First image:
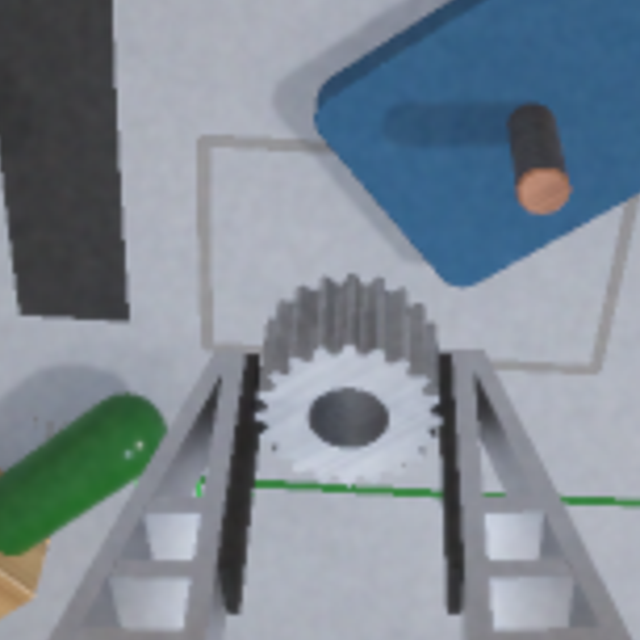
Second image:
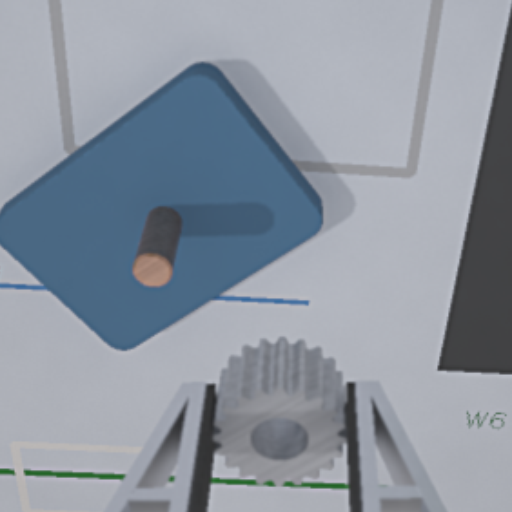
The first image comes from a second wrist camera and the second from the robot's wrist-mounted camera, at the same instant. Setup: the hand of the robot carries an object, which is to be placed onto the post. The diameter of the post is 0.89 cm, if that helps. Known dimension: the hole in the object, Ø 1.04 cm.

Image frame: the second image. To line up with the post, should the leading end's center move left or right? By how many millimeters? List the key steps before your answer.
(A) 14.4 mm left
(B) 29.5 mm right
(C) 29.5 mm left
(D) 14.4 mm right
Leading end at (281, 386), post at (152, 271)
Gap along the axis ≈ 40.1 mm
Pushed straight on, it lands at (285, 273)
Its miss has a component of 132.2 px right
Scale that way ≈ 4.48 px/mm
Offset = 132.2 / 4.48 = 29.5 mm
Answer: C
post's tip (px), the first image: (543, 192)
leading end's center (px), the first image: (351, 345)
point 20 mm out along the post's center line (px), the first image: (555, 263)
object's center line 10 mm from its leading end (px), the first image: (349, 393)
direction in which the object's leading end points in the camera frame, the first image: [-0.01, -0.61, 0.79]
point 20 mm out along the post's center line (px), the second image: (139, 323)
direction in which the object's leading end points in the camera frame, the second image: [-0.01, -0.61, 0.79]
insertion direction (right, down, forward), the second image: [-0.02, -0.61, 0.79]
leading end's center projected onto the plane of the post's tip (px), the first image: (360, 188)

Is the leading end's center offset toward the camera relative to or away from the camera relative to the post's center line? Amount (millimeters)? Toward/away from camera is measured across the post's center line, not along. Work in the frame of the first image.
3.0 mm toward

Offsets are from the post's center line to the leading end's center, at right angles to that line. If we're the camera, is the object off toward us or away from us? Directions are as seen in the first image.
toward us
